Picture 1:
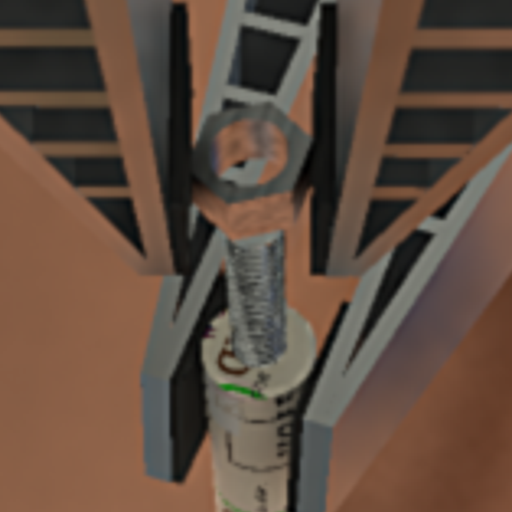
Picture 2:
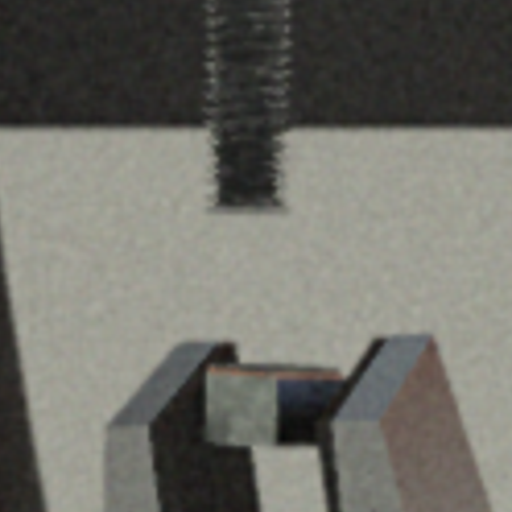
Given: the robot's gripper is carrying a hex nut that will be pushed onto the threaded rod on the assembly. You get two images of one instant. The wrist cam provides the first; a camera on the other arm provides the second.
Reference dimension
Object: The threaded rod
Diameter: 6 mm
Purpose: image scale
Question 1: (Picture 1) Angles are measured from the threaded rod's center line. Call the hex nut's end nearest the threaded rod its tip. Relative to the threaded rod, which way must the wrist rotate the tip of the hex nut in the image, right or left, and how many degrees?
Left, 3 degrees
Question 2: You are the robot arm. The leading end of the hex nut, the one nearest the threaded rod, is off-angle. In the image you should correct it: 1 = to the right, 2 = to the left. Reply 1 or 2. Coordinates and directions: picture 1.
2
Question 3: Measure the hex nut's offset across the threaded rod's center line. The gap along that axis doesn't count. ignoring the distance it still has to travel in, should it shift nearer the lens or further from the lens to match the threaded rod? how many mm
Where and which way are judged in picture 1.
further from the lens, 5.2 mm
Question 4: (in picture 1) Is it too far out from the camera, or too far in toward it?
Too far in toward the camera, 5.2 mm.
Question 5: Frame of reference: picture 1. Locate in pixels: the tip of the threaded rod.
[253, 220]
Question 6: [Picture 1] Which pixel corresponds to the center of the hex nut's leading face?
[253, 191]
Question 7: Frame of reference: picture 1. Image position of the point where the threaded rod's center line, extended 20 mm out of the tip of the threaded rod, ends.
[246, 64]
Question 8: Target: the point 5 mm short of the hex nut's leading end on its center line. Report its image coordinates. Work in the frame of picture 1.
[249, 153]
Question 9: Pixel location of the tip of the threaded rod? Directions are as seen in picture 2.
[247, 214]
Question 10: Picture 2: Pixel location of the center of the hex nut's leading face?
[276, 368]
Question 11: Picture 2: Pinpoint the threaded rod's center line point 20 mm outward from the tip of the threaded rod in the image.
[247, 509]
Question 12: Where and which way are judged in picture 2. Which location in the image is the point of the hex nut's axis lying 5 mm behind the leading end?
[273, 438]
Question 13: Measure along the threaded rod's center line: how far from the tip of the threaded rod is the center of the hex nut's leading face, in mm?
10.5 mm
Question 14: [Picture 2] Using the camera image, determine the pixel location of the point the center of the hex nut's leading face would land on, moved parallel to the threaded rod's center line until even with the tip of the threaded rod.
[276, 216]
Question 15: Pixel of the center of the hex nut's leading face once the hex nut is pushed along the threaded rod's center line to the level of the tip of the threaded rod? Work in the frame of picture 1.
[256, 266]
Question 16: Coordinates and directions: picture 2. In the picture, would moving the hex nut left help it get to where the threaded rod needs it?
Yes
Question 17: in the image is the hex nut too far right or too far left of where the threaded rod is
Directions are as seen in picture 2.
too far right
